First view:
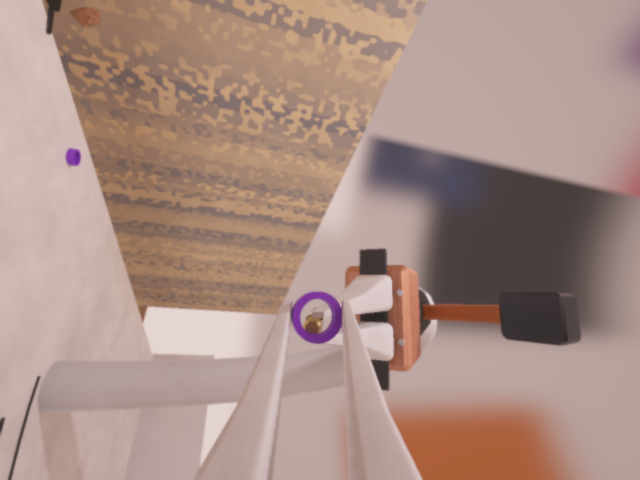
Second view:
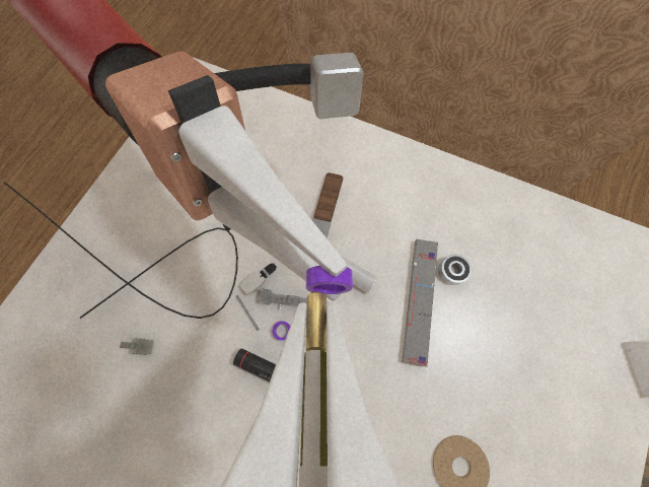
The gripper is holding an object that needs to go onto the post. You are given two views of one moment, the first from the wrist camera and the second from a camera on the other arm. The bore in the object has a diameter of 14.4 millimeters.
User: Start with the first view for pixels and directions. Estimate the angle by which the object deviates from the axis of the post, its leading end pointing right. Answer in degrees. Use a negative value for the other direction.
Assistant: -11.7
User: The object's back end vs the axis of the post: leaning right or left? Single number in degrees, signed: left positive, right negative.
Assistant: -11.7
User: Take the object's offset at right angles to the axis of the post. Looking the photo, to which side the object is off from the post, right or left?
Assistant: Right
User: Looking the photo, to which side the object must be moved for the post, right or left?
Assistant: Left
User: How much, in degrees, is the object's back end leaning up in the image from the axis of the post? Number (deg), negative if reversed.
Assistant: -0.3
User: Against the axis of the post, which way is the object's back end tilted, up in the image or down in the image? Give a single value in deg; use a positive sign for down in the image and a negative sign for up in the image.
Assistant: 0.3
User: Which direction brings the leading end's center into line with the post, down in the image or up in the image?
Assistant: Down
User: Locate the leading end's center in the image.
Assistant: (315, 315)
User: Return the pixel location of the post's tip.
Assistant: (311, 328)
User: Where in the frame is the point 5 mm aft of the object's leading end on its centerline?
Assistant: (317, 316)
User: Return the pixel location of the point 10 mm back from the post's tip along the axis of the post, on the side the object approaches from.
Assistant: (311, 331)
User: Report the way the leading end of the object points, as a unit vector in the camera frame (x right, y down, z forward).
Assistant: [-0.19, 0.18, 0.97]
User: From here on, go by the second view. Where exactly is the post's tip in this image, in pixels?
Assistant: (316, 294)
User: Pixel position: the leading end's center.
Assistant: (329, 288)
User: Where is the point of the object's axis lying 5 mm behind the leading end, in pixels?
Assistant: (329, 277)
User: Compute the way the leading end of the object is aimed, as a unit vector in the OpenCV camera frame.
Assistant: [0.00, 0.91, -0.41]
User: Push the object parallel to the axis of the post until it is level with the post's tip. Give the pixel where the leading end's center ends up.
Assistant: (329, 293)
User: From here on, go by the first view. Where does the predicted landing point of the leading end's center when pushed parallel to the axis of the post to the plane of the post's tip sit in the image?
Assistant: (315, 315)
